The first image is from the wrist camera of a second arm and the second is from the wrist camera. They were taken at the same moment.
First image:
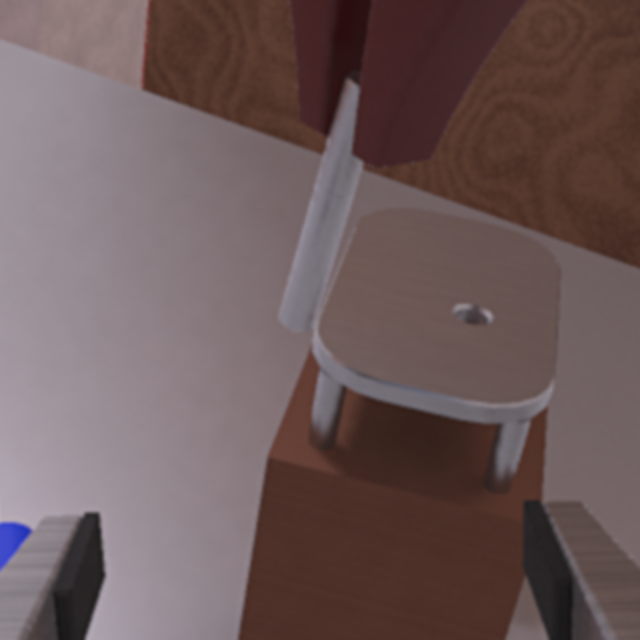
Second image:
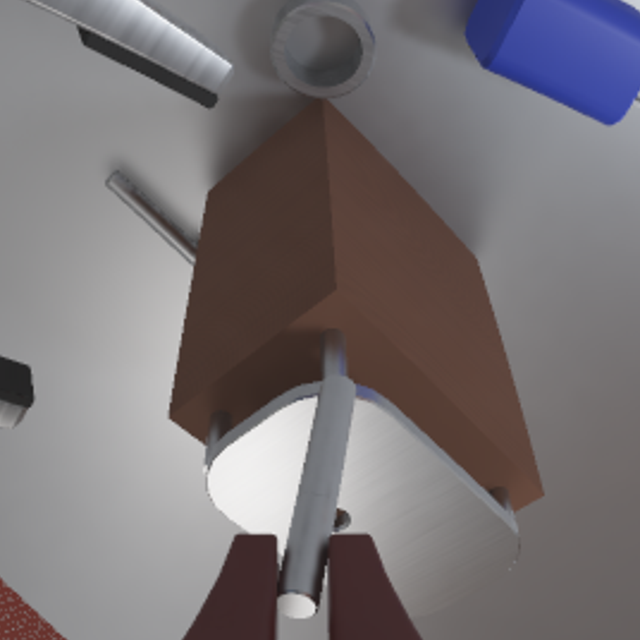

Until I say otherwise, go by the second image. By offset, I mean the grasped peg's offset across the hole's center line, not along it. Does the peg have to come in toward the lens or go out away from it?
out
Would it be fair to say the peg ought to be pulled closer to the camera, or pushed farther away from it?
pushed
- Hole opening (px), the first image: (472, 314)
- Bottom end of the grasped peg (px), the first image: (296, 321)
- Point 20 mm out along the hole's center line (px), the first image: (496, 216)
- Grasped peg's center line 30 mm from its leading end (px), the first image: (342, 163)
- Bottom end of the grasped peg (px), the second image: (338, 387)
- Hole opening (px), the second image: (332, 520)
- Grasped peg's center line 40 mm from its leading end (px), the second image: (300, 583)
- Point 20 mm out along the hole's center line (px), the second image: (335, 600)
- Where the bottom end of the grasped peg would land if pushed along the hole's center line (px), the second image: (336, 355)
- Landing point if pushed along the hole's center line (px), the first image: (288, 366)
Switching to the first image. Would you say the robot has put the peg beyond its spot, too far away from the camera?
No
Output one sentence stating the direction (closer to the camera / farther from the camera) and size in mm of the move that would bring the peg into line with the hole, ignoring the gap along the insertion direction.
Move it 30 mm farther from the camera.
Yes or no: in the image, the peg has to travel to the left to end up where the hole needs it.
No
